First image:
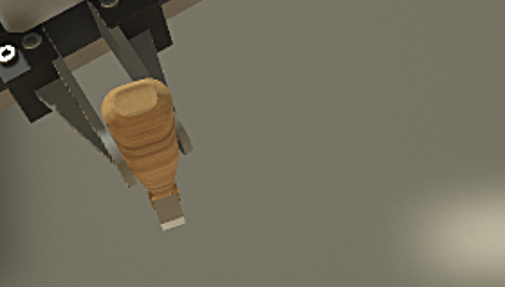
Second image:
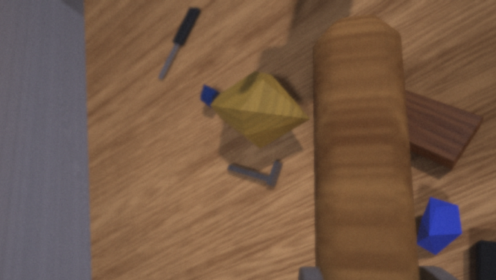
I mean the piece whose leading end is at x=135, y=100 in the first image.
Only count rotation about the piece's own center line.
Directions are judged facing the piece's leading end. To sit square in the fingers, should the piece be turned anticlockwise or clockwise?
Anticlockwise
